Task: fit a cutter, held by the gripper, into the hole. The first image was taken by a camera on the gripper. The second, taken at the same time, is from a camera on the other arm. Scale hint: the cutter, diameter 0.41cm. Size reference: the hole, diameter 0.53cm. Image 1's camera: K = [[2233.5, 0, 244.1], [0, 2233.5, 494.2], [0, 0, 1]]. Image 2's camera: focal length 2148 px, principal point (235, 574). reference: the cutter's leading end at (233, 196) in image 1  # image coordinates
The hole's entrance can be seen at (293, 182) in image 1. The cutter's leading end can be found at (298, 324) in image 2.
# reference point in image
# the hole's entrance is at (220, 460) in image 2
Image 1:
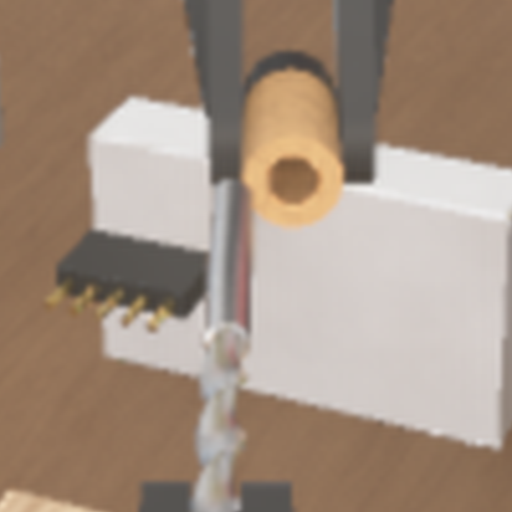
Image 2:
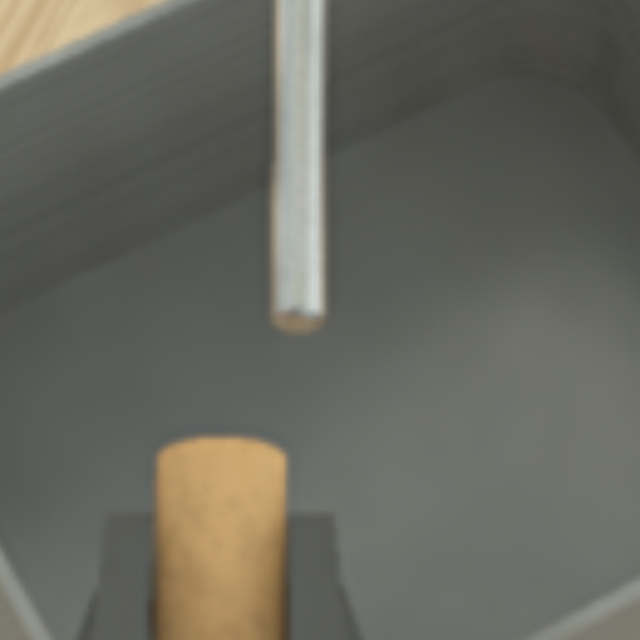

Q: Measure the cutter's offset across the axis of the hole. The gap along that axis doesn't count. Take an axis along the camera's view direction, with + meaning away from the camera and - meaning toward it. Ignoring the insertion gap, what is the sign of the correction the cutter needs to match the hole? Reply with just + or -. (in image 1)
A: +
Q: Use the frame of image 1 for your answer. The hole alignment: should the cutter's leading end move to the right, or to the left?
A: Right
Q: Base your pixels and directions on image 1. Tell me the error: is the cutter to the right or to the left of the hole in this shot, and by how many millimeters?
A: To the left, 6 millimeters
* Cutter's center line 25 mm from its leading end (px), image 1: (227, 315)
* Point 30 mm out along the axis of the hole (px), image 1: (300, 319)
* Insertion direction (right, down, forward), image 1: [0.00, -0.53, 0.84]
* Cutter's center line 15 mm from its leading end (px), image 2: (300, 153)
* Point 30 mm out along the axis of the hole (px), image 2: (221, 121)
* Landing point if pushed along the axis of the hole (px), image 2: (299, 446)
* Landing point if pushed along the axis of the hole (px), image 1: (233, 153)
